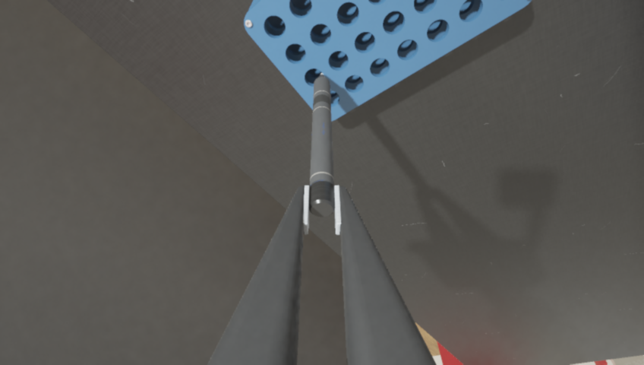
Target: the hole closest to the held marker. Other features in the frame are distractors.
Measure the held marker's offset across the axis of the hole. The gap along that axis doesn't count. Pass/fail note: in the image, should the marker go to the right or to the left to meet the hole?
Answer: To the left
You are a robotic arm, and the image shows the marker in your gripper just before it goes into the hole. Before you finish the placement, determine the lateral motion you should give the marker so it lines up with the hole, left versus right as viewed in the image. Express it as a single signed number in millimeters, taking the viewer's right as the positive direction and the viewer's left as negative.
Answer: -6.4 mm
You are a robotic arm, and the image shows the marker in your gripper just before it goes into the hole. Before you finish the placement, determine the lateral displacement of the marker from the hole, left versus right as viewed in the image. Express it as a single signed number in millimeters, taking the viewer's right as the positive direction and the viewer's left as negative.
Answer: +6.4 mm
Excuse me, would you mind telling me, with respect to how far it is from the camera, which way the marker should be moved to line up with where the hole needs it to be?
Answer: Farther from the camera
